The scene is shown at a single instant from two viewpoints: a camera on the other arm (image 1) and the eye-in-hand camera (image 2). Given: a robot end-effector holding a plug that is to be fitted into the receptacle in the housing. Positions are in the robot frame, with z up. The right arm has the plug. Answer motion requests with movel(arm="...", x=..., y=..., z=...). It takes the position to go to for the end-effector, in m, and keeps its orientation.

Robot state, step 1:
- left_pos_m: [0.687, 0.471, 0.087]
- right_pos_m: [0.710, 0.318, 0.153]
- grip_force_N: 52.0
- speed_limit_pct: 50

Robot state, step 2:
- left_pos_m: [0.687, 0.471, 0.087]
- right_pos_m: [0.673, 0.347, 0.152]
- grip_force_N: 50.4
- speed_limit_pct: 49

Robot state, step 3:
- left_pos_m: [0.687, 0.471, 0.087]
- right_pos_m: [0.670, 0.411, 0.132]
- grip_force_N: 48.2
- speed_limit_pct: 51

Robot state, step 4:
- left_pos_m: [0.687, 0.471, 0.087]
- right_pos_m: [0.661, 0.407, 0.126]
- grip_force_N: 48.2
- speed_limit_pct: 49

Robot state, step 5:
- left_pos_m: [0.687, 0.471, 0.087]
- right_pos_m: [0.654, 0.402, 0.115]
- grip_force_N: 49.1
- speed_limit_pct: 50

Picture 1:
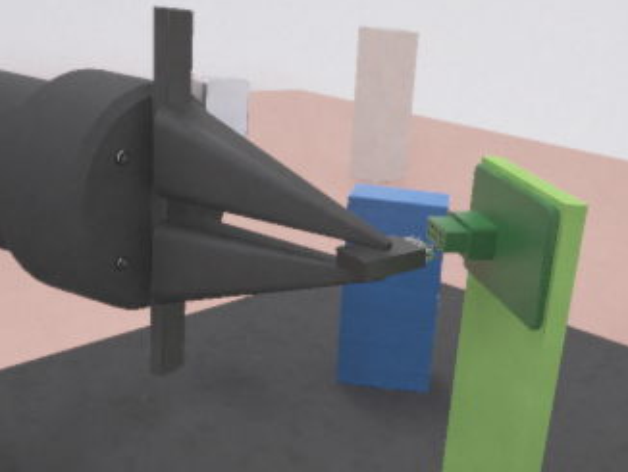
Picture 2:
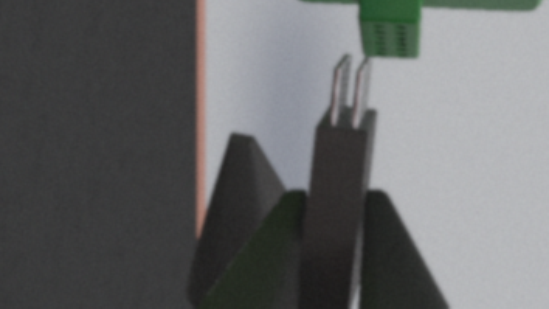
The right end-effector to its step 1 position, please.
movel(arm="right", x=0.710, y=0.318, z=0.153)
